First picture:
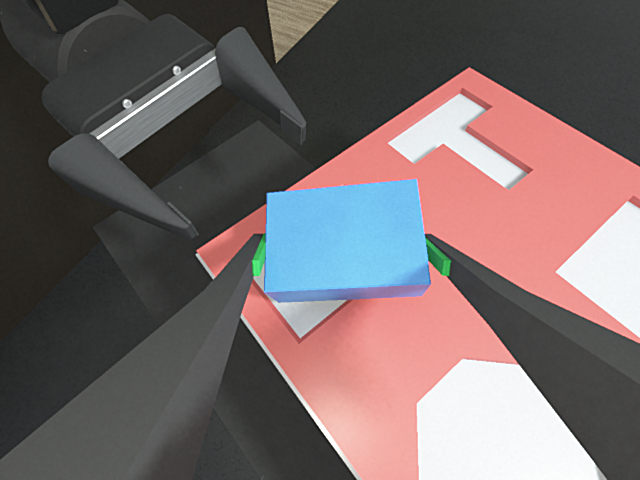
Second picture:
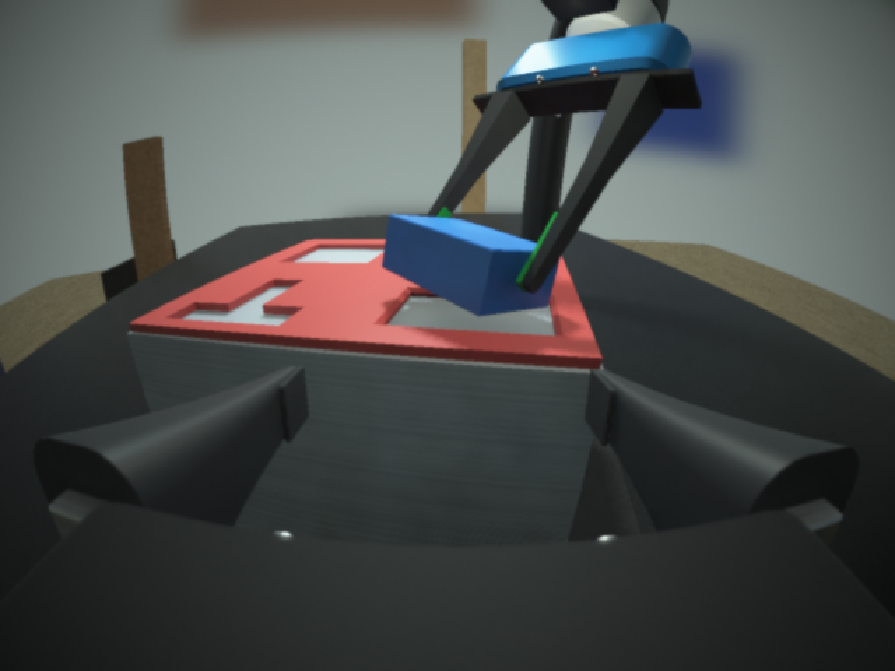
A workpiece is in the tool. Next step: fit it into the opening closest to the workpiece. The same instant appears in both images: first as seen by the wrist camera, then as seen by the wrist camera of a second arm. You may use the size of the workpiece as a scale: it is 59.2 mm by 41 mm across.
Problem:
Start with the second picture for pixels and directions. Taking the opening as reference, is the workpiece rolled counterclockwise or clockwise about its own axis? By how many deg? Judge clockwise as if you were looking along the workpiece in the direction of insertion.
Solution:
39 degrees clockwise

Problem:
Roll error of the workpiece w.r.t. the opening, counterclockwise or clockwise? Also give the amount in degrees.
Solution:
39 degrees clockwise

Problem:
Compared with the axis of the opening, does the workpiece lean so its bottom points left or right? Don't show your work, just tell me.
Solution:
Left

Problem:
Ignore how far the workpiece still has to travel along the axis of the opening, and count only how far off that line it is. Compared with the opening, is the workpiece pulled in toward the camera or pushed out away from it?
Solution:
Pushed out

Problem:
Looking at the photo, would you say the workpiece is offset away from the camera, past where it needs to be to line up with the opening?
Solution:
Yes

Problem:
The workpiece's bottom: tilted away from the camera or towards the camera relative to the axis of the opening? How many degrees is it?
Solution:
1 degree towards

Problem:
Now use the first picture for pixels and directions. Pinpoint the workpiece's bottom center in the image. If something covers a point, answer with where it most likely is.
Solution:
(345, 253)

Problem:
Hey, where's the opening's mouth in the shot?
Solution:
(323, 254)

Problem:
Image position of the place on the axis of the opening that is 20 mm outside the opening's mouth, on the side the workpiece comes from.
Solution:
(323, 232)

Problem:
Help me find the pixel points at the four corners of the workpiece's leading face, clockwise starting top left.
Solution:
(281, 216), (408, 206), (420, 295), (280, 301)

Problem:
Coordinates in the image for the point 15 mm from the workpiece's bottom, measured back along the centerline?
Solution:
(343, 241)

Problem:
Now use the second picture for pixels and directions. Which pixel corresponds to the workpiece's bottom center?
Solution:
(462, 286)

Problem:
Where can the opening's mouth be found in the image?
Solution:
(473, 307)

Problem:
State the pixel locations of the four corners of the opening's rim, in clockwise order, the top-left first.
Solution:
(410, 288), (549, 295), (557, 333), (380, 322)

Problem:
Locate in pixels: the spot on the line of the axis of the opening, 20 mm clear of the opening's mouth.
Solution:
(474, 258)

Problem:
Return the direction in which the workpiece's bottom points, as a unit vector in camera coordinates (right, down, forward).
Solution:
[-0.18, 0.91, 0.37]

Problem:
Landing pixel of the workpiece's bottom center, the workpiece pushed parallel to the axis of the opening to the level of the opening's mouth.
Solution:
(462, 300)

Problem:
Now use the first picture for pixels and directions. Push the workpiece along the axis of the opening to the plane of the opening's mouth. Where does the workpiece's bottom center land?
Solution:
(345, 259)
